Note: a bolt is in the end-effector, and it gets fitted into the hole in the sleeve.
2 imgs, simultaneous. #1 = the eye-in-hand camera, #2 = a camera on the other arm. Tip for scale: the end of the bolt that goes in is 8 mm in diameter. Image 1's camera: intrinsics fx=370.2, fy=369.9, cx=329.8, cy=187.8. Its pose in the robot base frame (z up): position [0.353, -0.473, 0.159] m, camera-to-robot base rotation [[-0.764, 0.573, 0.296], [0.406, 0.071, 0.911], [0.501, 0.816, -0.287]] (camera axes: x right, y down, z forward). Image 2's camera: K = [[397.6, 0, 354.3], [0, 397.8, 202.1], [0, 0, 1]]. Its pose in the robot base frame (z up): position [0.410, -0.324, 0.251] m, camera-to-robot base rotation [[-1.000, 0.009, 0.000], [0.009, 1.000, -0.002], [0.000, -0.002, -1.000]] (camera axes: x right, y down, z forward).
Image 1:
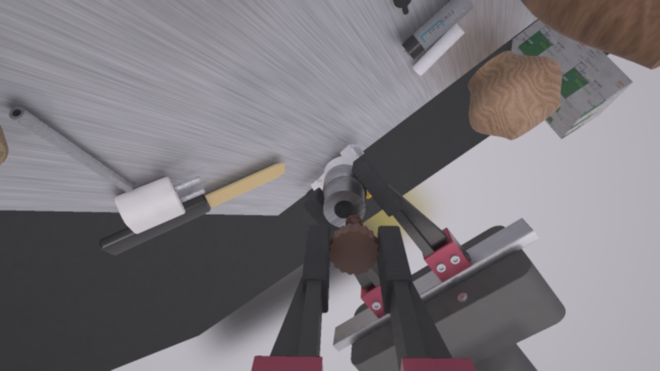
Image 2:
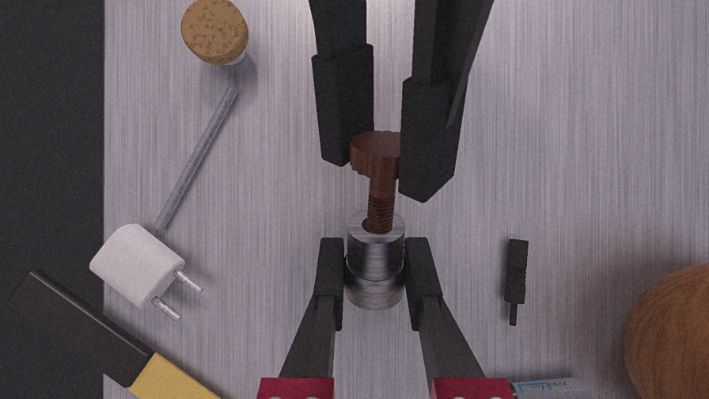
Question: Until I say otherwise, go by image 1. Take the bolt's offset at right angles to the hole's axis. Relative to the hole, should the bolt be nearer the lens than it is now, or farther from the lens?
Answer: Nearer
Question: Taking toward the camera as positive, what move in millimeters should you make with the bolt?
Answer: 4.6 mm
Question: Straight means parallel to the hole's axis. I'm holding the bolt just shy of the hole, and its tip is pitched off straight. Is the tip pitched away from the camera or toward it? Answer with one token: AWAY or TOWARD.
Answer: AWAY
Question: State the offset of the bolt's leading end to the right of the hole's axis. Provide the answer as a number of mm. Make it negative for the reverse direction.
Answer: 4.5
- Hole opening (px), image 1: (344, 209)
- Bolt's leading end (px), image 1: (354, 222)
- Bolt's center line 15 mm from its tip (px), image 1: (354, 237)
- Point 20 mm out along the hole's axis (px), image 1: (343, 232)
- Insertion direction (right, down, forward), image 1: [0.04, -0.41, 0.91]
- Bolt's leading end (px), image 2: (379, 228)
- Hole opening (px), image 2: (376, 224)
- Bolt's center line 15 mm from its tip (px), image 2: (382, 184)
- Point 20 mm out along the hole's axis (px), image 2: (377, 171)
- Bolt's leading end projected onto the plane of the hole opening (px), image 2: (379, 237)
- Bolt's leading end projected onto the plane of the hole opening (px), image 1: (354, 218)
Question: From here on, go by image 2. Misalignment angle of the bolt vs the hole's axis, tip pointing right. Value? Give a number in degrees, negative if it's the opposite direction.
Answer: -2
